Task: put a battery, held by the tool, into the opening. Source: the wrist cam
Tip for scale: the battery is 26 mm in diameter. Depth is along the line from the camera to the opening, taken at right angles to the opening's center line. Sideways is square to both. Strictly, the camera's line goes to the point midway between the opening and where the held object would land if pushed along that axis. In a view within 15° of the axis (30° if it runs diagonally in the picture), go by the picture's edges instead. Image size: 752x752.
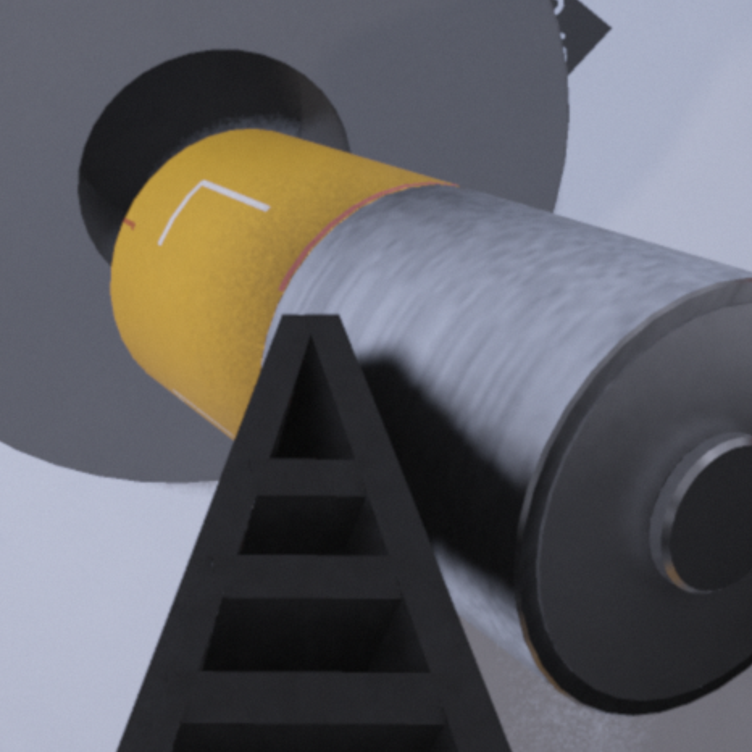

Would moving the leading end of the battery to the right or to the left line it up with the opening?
right
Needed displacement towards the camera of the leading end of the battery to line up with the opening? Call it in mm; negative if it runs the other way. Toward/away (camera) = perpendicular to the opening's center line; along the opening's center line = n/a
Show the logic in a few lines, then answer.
Tip at (235, 265), opening at (214, 182)
Gap along the axis ≈ 14.1 mm
Pushed straight in, it lands at (210, 208)
Its miss has a component of 21.5 px further from the camera
Scale that way ≈ 8.79 px/mm
Offset = 21.5 / 8.79 = 2.4 mm
Final answer: 2.4
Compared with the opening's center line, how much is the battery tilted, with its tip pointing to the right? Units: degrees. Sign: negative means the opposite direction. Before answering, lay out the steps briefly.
Tip at (235, 265)
50 mm back along its center line: (708, 507)
If it were straight, that would be at (404, 659)
The difference has a component of 348.5 px to the right
At about 19.0 px/mm, that's 348.5 / 19.0 = 18.3 mm
Its rear end leans asin(18.3 / 50) = 21° that way, so its tip points to the left
Final answer: -21
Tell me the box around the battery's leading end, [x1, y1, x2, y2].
[109, 129, 351, 396]
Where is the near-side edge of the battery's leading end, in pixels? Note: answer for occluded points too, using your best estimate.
(183, 148)
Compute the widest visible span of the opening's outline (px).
277
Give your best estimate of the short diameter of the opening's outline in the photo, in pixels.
250
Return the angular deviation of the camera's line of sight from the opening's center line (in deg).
23
